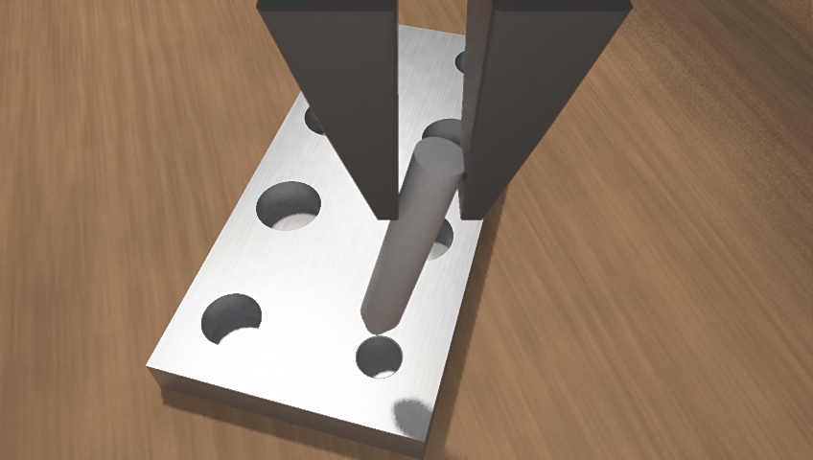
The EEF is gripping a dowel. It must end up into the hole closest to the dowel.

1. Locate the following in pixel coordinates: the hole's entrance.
x=379, y=356

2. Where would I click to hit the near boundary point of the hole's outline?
x=380, y=377

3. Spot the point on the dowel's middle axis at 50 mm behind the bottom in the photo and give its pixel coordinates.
x=427, y=190

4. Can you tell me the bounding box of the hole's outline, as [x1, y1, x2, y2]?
[356, 336, 401, 377]

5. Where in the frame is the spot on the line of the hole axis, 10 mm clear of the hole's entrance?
x=378, y=339

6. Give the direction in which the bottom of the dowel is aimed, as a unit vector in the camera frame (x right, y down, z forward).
[-0.23, 0.63, 0.74]

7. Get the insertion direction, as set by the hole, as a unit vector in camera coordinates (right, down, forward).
[0.00, 0.61, 0.79]

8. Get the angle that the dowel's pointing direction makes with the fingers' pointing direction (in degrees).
14 deg

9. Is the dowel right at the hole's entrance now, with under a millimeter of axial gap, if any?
No

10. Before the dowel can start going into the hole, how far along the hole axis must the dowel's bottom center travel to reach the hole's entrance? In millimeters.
25.7 mm

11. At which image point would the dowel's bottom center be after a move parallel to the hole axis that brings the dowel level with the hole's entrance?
x=378, y=372

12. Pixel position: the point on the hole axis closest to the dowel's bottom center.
x=376, y=309

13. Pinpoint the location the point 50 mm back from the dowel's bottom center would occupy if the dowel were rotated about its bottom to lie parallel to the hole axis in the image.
x=367, y=194

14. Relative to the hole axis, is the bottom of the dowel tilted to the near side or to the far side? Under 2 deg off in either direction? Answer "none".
none

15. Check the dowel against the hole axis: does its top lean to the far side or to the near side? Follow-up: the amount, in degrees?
Far side, 1 deg

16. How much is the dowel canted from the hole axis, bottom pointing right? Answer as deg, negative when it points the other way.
-14

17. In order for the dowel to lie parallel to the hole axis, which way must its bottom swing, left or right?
Right

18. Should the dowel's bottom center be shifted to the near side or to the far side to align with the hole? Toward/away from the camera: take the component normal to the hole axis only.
Far side

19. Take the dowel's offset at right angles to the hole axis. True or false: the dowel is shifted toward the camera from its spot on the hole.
True

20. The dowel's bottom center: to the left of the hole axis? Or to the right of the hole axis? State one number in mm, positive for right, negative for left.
-0.4
